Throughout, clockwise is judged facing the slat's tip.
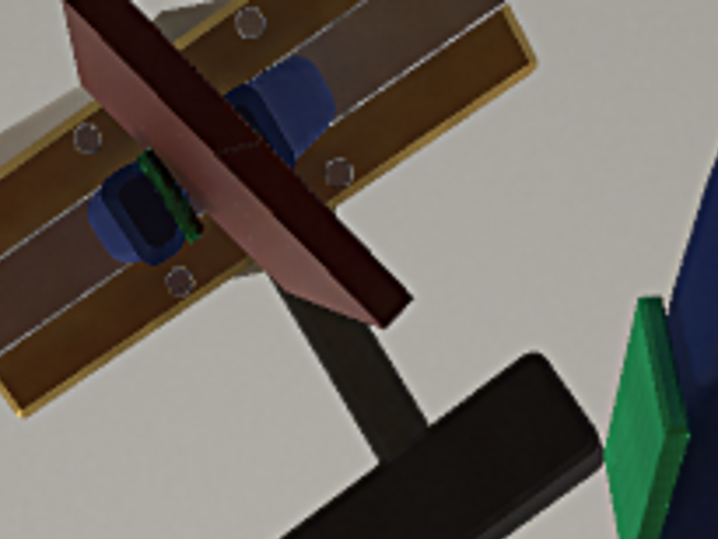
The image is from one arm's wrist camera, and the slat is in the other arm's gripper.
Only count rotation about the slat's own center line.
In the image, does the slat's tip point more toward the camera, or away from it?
toward
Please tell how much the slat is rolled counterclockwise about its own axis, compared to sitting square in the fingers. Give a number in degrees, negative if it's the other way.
13
